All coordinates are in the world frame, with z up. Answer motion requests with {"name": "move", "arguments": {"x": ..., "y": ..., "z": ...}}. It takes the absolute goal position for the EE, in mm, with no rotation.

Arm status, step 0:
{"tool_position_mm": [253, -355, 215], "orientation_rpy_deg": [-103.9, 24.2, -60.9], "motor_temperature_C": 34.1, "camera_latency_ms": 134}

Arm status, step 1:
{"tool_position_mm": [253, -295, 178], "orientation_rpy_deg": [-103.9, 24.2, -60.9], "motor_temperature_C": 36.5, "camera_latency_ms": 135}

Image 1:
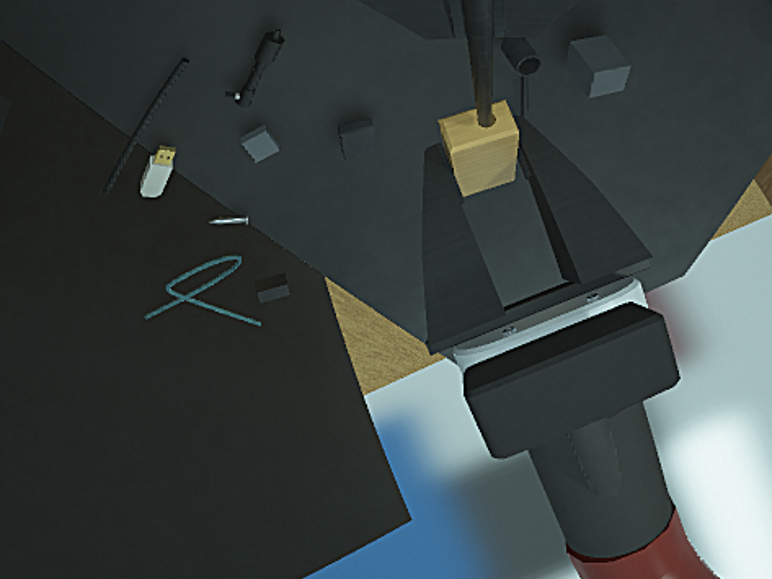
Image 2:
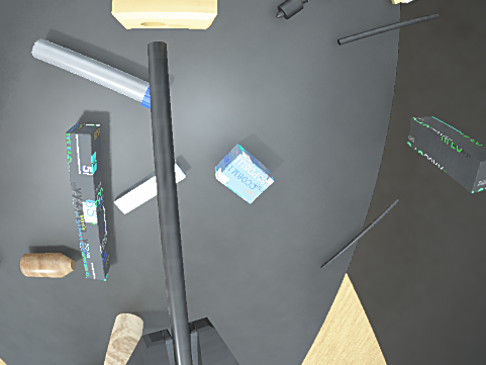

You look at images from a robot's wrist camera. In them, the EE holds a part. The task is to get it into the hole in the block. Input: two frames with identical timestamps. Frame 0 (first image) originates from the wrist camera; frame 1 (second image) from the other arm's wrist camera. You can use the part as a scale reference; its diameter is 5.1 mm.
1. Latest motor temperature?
36.5 C
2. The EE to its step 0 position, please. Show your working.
Now at [253, -295, 178]
Move by [0, -60, 37]
x: 253 + 0 = 253
y: -295 - 60 = -355
z: 178 + 37 = 215
Answer: {"name": "move", "arguments": {"x": 253, "y": -355, "z": 215}}
